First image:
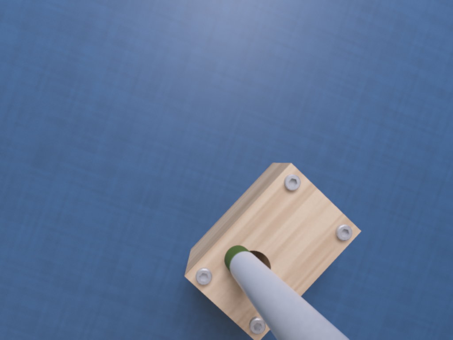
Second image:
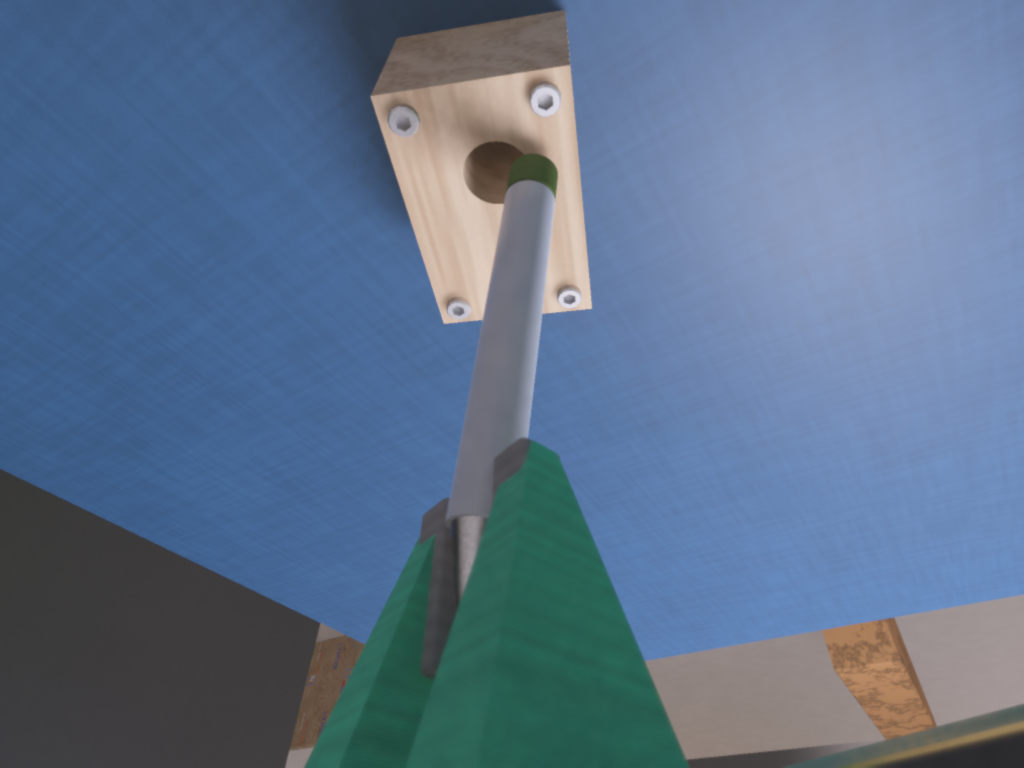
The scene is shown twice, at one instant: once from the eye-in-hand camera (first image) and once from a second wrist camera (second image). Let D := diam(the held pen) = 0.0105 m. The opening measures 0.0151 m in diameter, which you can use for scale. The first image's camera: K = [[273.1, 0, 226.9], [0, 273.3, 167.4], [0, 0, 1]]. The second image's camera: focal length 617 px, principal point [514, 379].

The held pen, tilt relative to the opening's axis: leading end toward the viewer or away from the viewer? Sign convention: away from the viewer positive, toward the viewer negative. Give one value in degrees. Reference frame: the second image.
-10

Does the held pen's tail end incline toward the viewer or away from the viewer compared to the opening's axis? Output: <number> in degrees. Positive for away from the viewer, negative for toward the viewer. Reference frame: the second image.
10

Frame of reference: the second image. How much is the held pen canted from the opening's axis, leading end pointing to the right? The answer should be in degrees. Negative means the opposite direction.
4

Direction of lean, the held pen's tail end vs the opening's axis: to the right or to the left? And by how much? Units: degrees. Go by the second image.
4 deg left

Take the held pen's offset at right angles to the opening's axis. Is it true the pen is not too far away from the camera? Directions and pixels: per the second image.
Yes

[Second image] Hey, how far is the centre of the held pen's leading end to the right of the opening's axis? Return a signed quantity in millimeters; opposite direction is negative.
8

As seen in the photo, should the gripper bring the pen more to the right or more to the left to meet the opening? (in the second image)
It should bring it more to the left.
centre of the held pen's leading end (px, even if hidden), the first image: [236, 258]
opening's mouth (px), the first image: [252, 269]
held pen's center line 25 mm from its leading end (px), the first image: [259, 283]
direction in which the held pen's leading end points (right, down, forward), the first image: [-0.24, 0.01, 0.97]
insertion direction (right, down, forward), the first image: [-0.06, -0.02, 1.00]
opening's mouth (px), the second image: [496, 173]
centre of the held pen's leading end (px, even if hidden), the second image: [534, 171]
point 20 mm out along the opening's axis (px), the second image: [491, 224]
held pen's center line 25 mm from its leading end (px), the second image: [522, 254]
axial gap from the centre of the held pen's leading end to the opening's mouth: 2 mm
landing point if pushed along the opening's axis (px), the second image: [534, 166]
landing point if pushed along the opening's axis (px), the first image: [236, 256]
